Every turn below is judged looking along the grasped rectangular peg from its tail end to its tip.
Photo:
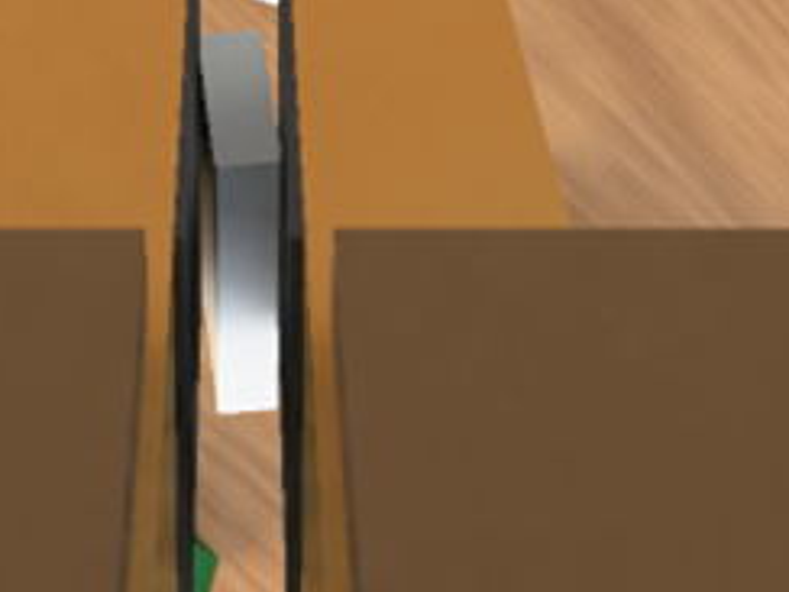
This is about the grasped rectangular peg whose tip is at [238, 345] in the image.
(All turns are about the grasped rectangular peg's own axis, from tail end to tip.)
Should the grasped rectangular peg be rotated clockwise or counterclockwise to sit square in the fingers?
clockwise

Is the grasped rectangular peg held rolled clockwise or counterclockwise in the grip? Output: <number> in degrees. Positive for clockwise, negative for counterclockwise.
-6
